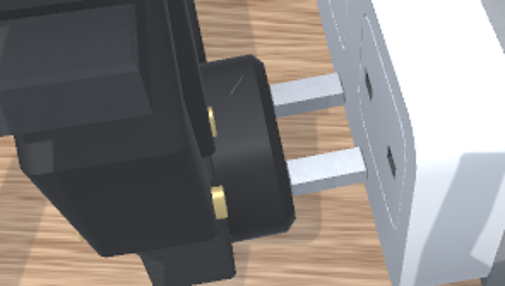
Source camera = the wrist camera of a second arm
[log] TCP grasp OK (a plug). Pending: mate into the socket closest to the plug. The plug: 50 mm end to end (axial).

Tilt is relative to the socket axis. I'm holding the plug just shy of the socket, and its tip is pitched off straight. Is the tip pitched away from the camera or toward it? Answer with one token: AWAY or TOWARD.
TOWARD
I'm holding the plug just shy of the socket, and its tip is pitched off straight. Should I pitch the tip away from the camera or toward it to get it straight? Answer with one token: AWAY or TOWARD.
AWAY
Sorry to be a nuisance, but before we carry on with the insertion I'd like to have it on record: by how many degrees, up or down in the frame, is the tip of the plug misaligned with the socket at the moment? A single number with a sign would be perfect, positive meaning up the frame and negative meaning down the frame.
+3°
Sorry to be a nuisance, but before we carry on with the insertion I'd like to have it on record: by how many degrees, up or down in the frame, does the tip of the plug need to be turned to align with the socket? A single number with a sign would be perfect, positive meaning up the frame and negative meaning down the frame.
-3°
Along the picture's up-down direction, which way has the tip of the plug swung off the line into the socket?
Upward
